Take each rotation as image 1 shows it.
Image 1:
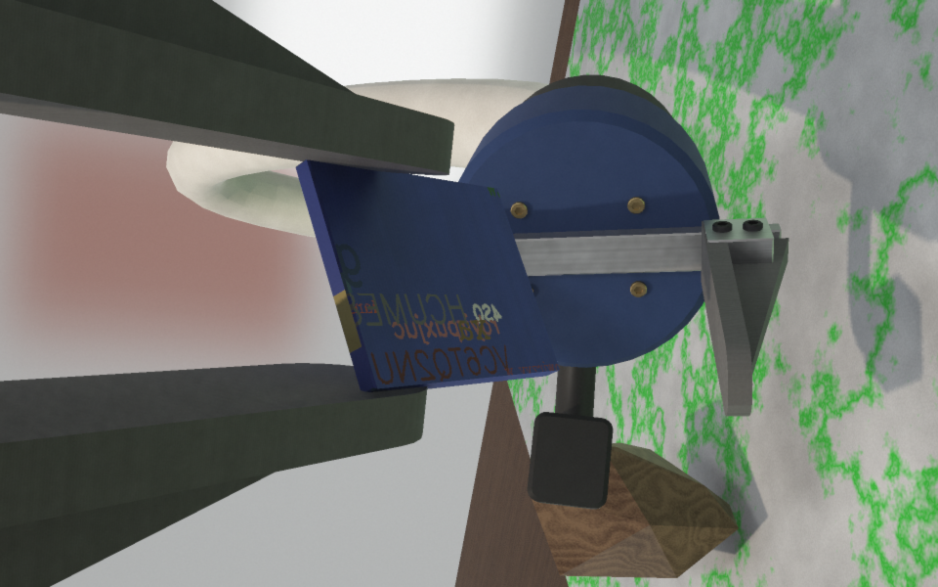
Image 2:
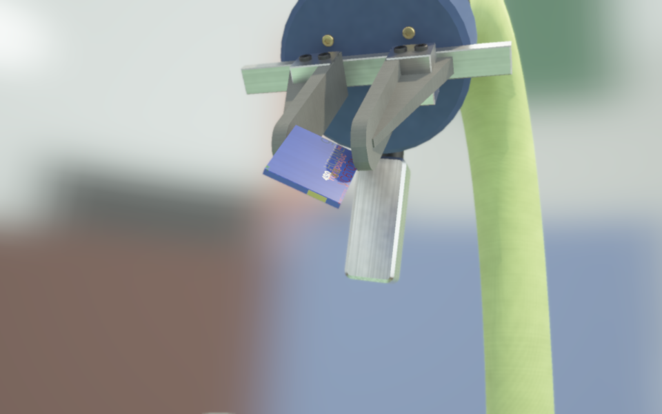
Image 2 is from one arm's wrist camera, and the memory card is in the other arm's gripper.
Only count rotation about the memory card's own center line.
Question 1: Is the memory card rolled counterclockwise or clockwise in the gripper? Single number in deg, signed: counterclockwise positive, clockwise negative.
30.1
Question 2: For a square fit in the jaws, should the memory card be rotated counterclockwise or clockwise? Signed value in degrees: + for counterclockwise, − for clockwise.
-30.1
